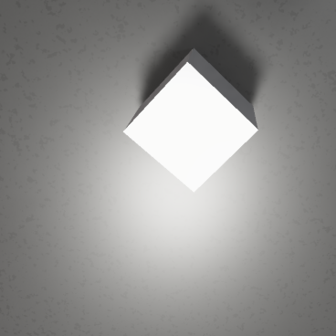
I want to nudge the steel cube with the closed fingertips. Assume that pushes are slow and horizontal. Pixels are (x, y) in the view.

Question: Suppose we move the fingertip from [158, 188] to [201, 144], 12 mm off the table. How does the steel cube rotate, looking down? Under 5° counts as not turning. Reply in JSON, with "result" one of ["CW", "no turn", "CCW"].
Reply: {"result": "CCW"}
